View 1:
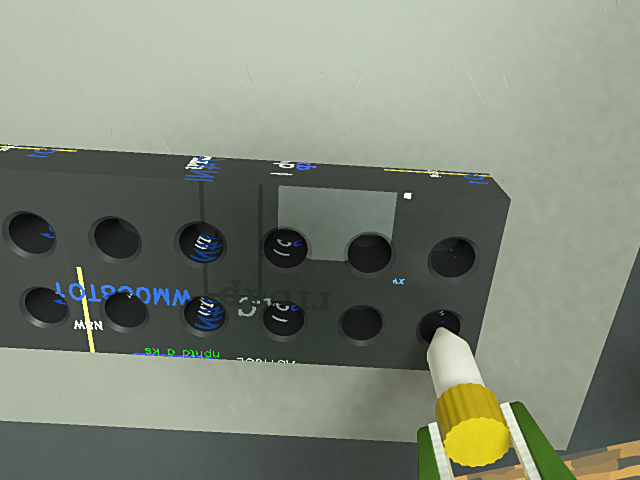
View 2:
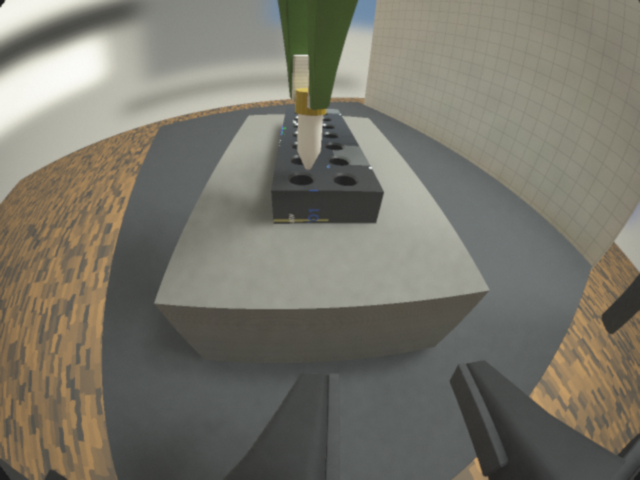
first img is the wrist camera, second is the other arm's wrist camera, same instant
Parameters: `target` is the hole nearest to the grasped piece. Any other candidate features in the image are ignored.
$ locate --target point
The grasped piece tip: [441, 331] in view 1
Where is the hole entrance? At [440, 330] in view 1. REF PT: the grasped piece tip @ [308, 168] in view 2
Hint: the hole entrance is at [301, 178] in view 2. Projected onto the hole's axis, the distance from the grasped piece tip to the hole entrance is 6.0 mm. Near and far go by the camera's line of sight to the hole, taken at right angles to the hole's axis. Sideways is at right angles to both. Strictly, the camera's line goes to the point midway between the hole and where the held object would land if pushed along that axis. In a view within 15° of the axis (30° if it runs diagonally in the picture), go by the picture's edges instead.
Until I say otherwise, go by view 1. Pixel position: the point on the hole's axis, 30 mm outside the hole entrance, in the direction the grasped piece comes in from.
[460, 391]
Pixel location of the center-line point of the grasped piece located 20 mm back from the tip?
[454, 372]
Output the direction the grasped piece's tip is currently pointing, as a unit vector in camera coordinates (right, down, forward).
[0.01, -0.44, 0.90]
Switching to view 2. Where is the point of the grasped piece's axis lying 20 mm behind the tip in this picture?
[309, 136]
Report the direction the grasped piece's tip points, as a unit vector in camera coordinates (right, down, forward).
[-0.07, 0.73, 0.68]
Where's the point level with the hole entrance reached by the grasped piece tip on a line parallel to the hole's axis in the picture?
[307, 177]
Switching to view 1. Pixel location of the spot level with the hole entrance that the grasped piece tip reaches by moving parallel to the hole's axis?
[437, 320]
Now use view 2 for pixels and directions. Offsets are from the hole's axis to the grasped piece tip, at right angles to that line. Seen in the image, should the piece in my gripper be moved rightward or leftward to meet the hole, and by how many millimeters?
Leftward, 3.6 mm
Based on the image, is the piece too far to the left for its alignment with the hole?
No
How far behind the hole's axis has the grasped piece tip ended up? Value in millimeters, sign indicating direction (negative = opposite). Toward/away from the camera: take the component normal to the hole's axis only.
1.7
